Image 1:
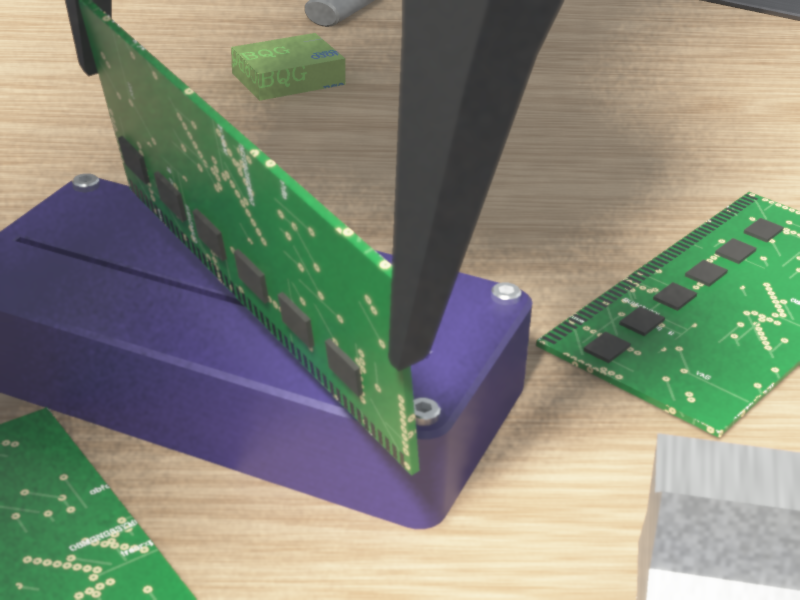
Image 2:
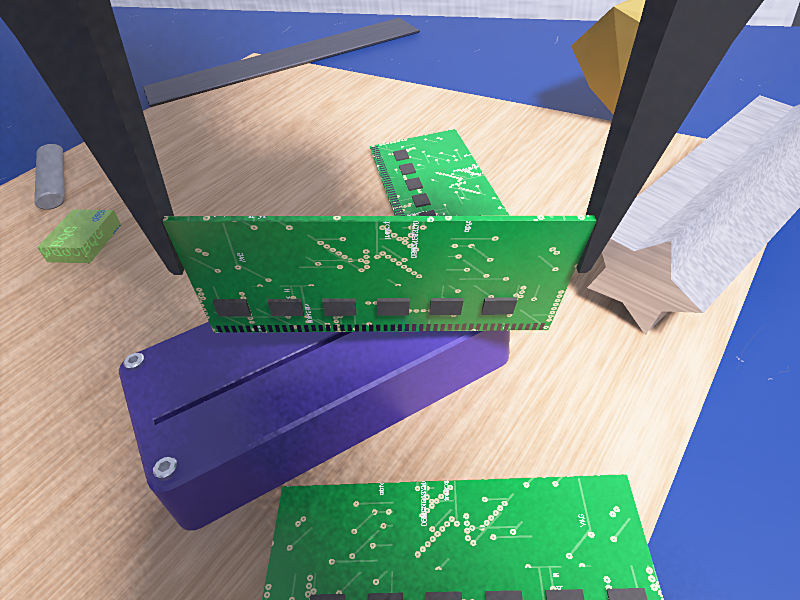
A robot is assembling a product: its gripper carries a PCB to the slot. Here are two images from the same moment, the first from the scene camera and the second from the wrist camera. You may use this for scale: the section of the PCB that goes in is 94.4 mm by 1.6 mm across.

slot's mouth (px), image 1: [211, 292]
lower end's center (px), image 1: [259, 315]
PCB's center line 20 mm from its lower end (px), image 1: [243, 237]
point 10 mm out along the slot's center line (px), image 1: [208, 250]
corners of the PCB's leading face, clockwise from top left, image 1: [135, 195], [142, 192], [410, 462], [402, 467]
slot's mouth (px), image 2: [311, 347]
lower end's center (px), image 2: [382, 329]
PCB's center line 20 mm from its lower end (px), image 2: [382, 288]
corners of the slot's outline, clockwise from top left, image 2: [160, 415], [437, 286], [440, 289], [162, 420]
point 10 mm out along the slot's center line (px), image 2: [303, 324]
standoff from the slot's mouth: 8.3 mm
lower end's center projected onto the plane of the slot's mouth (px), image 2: [386, 348]
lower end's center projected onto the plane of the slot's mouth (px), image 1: [260, 351]
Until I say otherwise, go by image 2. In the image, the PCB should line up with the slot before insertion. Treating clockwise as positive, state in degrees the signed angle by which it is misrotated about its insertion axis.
+29°
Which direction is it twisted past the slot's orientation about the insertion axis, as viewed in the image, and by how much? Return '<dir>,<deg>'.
clockwise,29
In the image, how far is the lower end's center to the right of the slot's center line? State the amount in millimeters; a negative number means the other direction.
21.4
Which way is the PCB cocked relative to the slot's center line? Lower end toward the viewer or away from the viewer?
away
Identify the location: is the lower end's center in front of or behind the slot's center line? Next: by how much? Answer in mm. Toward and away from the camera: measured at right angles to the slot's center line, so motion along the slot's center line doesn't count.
in front, 7.8 mm
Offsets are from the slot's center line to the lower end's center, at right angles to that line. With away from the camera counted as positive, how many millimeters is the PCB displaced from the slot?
-7.8 mm
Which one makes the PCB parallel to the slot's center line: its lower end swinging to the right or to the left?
right
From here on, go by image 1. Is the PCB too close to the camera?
Yes.
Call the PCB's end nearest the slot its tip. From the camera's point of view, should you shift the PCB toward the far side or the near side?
The far side
